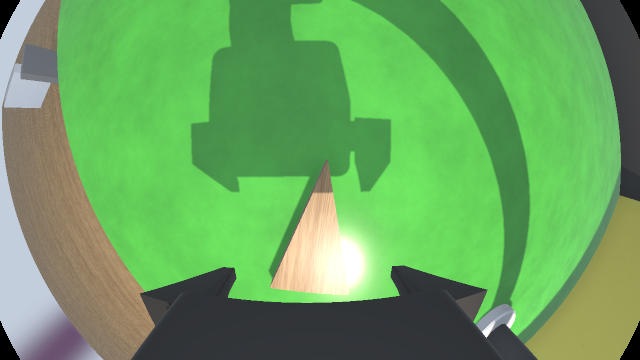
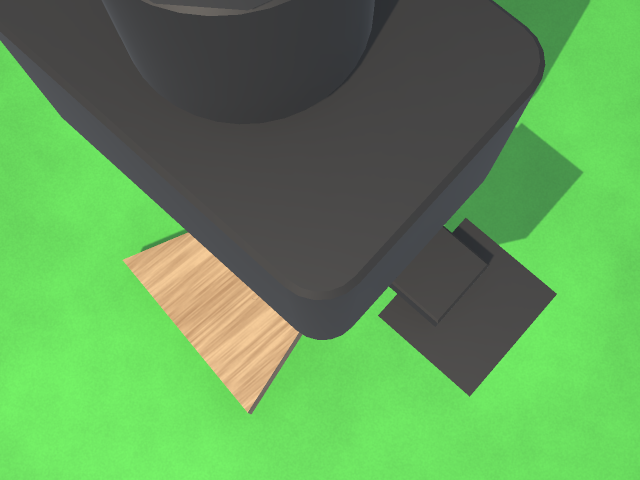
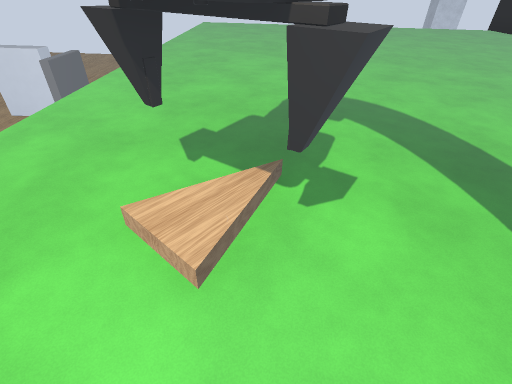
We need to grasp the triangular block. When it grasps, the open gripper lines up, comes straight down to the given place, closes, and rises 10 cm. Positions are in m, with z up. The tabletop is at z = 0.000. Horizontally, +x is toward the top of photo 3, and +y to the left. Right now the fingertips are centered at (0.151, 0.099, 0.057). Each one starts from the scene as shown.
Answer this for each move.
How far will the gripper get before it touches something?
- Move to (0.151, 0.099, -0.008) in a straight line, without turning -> About 0.058 m
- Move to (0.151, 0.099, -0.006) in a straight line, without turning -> About 0.058 m
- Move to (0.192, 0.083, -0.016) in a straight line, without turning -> About 0.068 m
